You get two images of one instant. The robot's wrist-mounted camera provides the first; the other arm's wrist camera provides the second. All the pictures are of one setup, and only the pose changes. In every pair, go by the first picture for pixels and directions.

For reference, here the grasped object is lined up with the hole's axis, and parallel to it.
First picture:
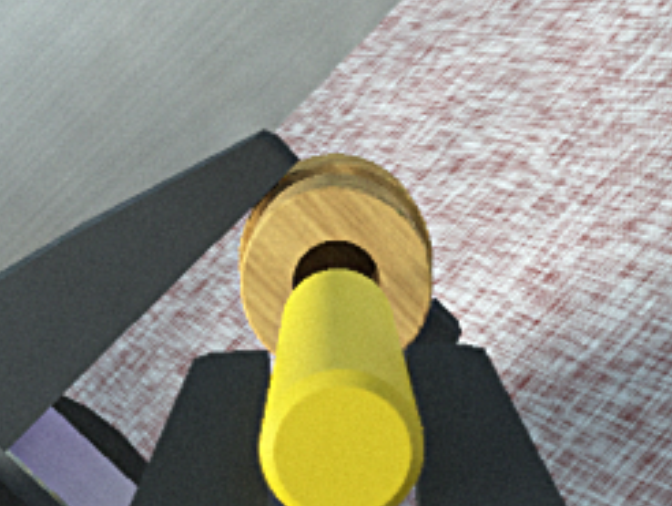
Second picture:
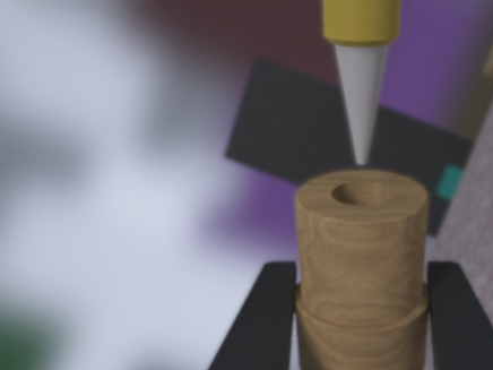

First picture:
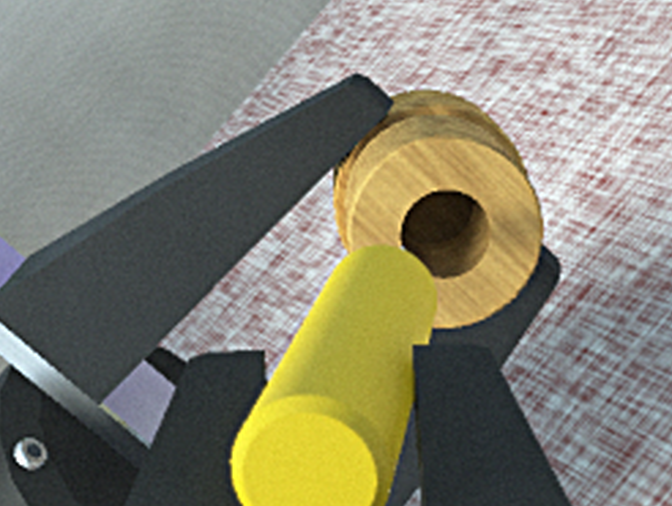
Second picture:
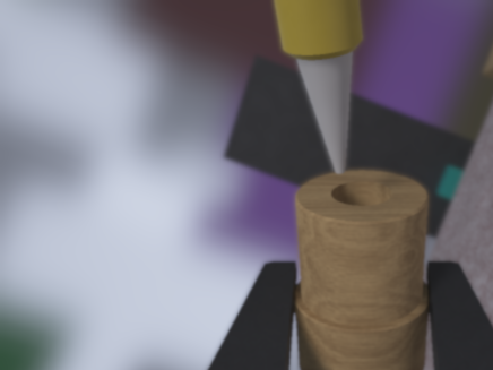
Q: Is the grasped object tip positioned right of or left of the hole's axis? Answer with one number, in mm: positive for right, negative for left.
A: -6
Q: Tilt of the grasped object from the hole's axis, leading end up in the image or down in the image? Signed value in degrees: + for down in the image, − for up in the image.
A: -1
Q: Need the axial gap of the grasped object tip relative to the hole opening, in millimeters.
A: 6
